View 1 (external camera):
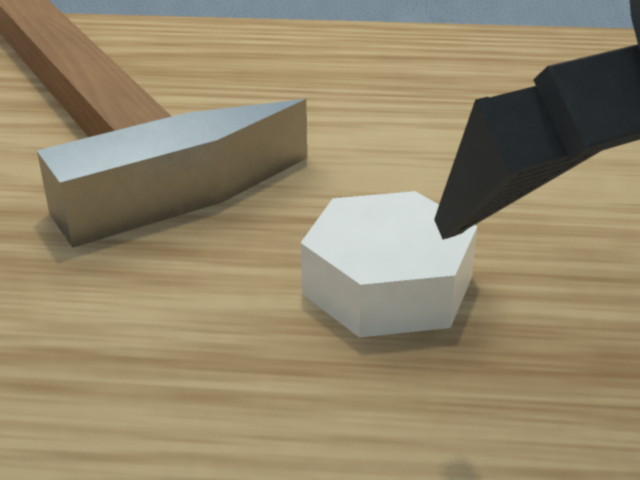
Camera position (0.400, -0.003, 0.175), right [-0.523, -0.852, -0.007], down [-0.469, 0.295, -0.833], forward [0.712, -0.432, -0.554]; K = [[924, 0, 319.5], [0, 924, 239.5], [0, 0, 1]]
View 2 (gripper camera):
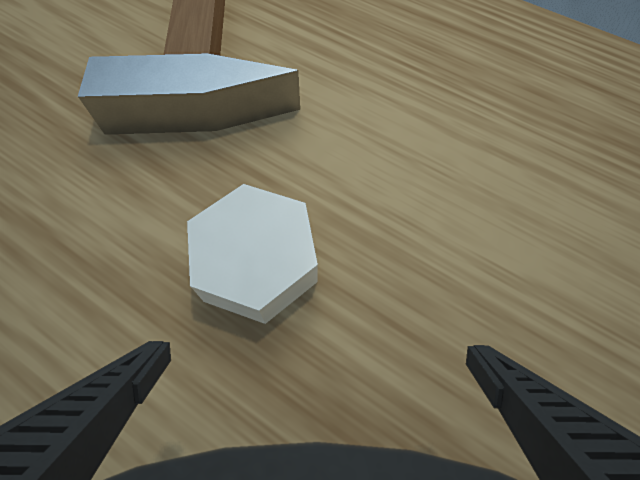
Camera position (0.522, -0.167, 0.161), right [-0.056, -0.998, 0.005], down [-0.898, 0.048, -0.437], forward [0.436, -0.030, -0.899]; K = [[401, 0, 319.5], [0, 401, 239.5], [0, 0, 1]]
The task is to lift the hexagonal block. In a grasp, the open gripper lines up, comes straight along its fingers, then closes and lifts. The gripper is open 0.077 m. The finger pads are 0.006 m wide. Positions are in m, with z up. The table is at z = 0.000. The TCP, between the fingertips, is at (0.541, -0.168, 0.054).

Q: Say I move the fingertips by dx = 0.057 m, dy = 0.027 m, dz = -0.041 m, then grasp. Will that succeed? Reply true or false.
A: true

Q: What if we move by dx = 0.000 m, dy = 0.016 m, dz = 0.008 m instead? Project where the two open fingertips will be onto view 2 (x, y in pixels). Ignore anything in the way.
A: (96, 348) and (412, 352)

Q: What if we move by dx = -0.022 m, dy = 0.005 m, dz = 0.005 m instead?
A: (129, 445) and (470, 450)

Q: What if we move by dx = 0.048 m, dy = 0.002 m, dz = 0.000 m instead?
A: (179, 193) and (425, 197)

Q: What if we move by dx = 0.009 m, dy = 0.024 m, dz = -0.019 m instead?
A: (117, 338) and (364, 341)

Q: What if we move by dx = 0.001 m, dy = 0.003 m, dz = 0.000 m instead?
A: (158, 348) and (452, 351)

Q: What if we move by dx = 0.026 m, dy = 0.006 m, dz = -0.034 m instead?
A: (191, 297) and (403, 300)

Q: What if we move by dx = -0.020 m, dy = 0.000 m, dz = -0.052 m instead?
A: (213, 436) and (429, 439)
